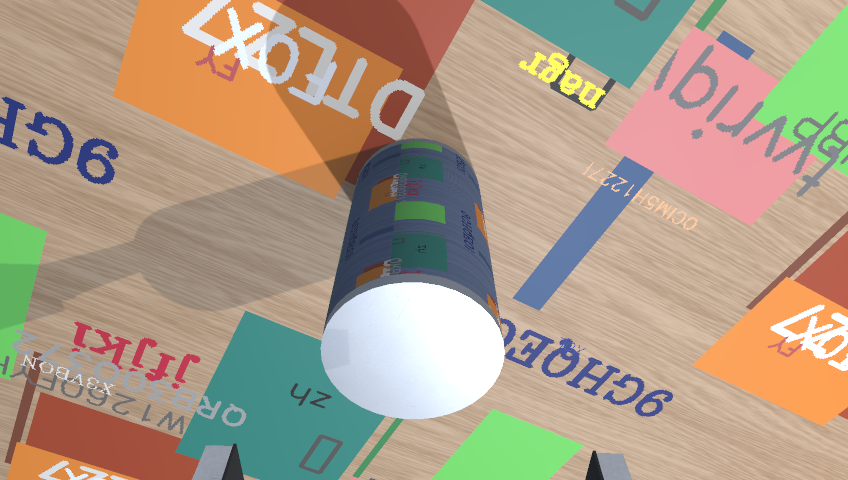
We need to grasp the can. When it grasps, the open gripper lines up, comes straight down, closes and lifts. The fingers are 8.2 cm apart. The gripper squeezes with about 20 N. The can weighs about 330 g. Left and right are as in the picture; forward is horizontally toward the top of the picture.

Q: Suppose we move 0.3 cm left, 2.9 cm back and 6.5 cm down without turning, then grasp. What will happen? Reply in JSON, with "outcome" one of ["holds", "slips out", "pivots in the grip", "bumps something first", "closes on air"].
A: {"outcome": "closes on air"}

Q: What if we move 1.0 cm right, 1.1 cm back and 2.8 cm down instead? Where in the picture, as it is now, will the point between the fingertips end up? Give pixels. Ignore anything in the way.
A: [450, 409]

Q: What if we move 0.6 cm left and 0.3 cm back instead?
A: [389, 474]
